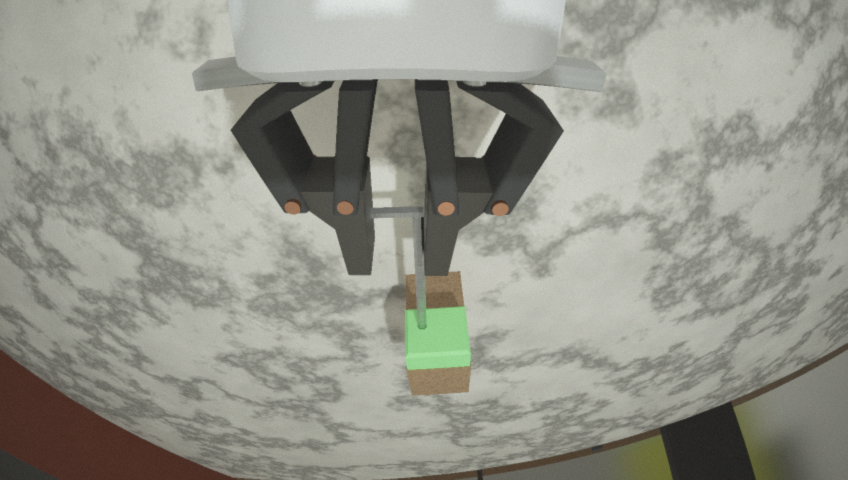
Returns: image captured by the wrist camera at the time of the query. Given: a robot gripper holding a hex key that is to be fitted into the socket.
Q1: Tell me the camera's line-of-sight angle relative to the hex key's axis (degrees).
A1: 35.6°
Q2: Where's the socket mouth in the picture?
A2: [422, 325]
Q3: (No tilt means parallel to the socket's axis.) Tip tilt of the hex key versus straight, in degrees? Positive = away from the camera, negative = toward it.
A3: -3.0°
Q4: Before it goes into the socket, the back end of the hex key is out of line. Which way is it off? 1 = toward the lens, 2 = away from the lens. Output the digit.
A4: 2
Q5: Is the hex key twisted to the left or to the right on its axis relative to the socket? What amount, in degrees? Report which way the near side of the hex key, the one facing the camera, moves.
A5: Unclear from this view: probably between 12.0° left and 21.0° right. A closer look or another angle would help.
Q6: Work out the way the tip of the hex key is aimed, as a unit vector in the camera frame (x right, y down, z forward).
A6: [0.02, 0.74, 0.67]
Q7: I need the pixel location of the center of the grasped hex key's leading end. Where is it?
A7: [422, 325]
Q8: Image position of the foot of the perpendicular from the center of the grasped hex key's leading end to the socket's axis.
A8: [422, 325]
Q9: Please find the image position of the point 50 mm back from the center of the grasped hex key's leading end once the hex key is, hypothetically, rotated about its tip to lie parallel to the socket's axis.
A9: [412, 243]
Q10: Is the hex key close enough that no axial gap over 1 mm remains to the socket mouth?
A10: yes
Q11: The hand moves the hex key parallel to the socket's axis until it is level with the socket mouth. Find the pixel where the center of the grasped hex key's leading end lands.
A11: [422, 325]
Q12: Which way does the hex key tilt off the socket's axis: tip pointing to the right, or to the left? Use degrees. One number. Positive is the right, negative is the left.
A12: -2.5
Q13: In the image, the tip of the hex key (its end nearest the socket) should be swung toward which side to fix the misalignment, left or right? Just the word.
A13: right
